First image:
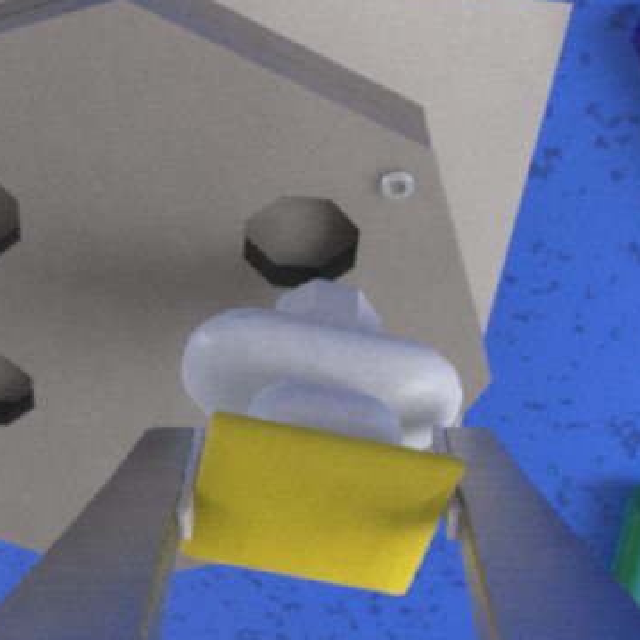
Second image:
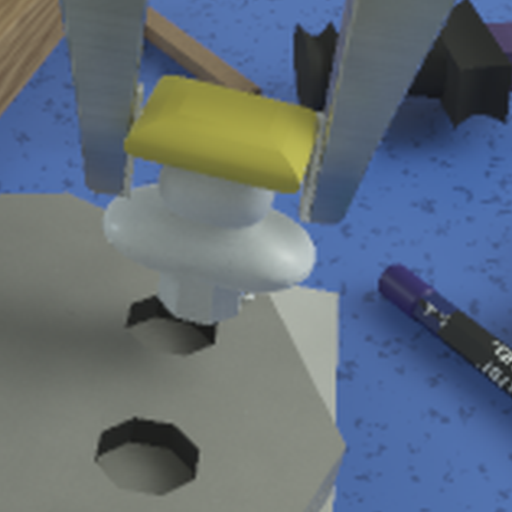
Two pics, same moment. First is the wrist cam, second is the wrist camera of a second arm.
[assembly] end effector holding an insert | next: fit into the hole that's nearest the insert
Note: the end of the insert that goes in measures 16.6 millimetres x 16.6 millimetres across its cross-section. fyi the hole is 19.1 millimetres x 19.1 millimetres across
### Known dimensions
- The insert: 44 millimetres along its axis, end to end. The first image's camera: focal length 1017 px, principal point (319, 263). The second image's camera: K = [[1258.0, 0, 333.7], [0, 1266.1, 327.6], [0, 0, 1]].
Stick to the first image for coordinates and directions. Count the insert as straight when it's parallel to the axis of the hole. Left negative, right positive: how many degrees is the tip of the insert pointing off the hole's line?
2°
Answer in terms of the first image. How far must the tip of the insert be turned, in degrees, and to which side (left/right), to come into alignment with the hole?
2 degrees, left
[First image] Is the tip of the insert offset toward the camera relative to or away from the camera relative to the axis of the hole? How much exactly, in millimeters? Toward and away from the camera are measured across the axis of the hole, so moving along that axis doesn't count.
away, 6.1 mm
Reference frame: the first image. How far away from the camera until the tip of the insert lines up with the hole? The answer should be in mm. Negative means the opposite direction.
-6.1
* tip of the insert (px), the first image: (325, 320)
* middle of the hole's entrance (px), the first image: (301, 244)
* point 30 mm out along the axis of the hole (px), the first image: (298, 364)
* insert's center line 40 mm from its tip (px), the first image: (316, 512)
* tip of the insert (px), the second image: (200, 298)
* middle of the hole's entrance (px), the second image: (172, 323)
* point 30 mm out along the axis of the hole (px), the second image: (194, 208)
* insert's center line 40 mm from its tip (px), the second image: (227, 128)
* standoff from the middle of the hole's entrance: 12.6 mm
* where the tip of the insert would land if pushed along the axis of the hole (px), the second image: (191, 345)
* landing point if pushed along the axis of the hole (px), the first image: (324, 273)
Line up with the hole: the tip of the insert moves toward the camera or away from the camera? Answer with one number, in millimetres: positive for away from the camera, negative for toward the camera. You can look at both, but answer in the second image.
5.7
